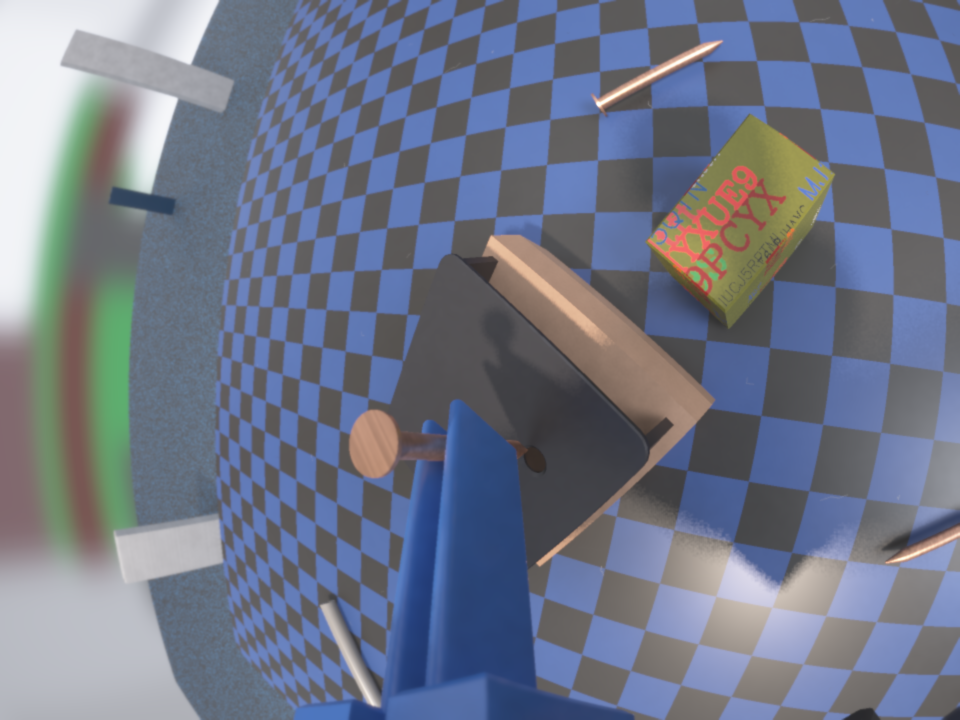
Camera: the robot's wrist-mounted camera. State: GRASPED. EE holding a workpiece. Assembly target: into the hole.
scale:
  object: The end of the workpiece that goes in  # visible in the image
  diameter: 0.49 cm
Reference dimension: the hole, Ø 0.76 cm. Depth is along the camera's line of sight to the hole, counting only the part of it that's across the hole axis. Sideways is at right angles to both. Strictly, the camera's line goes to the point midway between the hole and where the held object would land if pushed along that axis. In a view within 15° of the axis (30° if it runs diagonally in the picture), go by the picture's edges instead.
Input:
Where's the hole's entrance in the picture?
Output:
x=532, y=461

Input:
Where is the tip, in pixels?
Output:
x=526, y=450

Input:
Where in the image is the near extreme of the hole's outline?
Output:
x=541, y=456

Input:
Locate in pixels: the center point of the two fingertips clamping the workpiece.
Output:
x=470, y=439

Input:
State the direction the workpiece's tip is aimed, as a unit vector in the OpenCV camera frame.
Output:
[0.51, 0.19, 0.84]

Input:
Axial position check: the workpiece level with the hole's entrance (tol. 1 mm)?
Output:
Yes

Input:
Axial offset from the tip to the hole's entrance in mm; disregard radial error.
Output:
0.3 mm

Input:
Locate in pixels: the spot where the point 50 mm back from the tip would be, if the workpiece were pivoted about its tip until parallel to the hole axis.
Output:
x=365, y=535

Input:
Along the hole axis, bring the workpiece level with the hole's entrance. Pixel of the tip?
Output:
x=527, y=449

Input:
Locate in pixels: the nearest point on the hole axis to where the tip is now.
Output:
x=531, y=461

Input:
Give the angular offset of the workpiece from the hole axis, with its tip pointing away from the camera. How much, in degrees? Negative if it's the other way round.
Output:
26

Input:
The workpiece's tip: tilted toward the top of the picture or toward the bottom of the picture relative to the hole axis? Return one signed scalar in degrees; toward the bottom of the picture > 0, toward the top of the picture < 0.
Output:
12

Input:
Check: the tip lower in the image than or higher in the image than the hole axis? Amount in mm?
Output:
Higher, 3.4 mm

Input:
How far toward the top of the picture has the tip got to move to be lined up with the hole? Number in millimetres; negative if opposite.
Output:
-3.4
